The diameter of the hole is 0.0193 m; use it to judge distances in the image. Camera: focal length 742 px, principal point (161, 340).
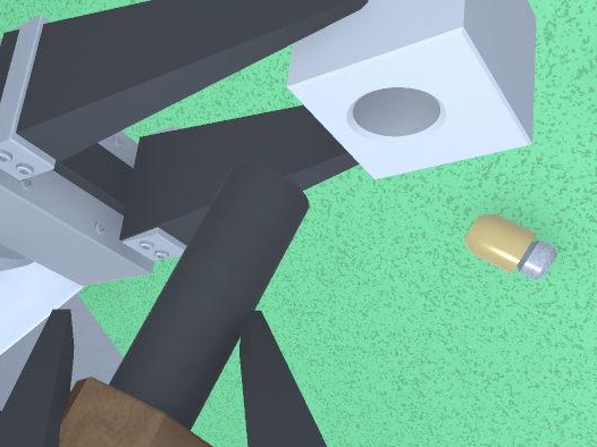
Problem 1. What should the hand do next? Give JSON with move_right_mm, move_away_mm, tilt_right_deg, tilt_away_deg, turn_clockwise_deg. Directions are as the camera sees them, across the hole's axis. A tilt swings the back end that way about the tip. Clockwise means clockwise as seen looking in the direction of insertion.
{"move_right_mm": 25.0, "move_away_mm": 14.1, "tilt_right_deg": 19, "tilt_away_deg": 0, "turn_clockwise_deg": 0}
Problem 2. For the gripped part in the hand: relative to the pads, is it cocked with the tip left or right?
right
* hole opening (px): (395, 117)
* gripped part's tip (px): (268, 190)
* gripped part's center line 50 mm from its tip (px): (153, 400)
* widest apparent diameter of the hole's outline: 88 px
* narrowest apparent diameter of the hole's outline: 50 px
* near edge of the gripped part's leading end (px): (267, 167)
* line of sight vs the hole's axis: 55 degrees
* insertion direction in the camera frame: [0.17, -0.94, 0.28]
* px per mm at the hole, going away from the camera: 2.6
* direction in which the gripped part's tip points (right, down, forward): [0.48, -0.86, 0.20]
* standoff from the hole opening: 28.8 mm
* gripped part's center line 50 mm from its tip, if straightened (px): (234, 426)
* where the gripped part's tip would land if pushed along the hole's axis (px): (285, 73)
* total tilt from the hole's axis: 19 degrees
